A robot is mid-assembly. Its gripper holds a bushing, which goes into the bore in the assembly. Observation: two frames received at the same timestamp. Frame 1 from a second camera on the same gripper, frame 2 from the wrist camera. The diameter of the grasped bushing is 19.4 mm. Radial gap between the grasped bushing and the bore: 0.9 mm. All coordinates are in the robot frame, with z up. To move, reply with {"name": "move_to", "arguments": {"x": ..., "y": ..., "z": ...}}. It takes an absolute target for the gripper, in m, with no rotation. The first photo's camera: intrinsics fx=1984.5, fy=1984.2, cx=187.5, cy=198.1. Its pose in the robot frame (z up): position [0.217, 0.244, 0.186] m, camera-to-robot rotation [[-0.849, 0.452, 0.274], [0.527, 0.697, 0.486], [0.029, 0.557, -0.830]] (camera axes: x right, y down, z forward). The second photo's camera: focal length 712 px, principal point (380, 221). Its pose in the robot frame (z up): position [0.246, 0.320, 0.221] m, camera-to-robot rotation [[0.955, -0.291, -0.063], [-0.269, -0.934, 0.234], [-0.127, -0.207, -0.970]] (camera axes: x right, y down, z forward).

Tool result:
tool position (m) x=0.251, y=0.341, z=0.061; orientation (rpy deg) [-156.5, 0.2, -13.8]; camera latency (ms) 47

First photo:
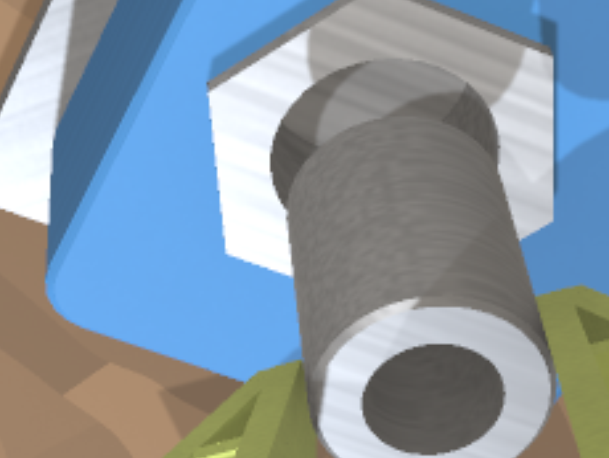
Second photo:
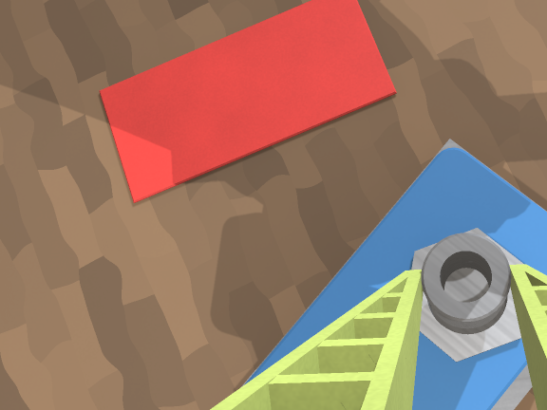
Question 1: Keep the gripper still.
{"name": "move_to", "arguments": {"x": 0.251, "y": 0.341, "z": 0.061}}
